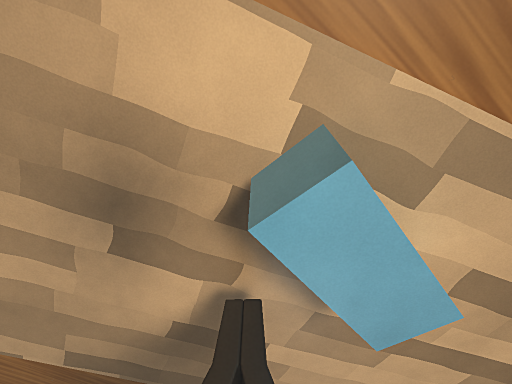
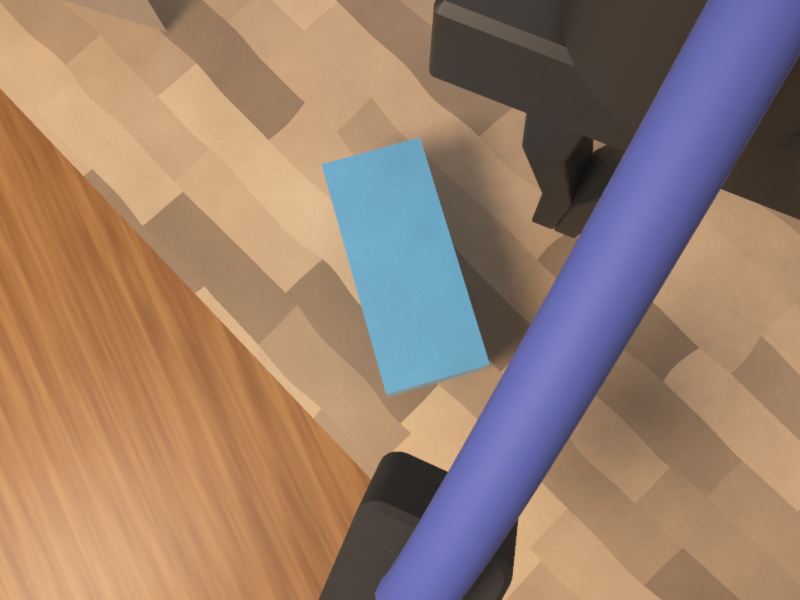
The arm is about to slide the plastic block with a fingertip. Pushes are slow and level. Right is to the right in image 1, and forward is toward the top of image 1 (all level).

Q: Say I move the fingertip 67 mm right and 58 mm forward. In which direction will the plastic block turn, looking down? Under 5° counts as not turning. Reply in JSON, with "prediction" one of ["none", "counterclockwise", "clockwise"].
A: {"prediction": "counterclockwise"}

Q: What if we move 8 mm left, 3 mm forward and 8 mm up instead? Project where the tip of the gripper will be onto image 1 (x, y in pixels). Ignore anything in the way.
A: (226, 325)

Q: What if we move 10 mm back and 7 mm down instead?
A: (245, 314)

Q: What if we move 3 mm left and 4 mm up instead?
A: (237, 320)

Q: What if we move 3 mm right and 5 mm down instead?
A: (249, 306)

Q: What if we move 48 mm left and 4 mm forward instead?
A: (150, 307)
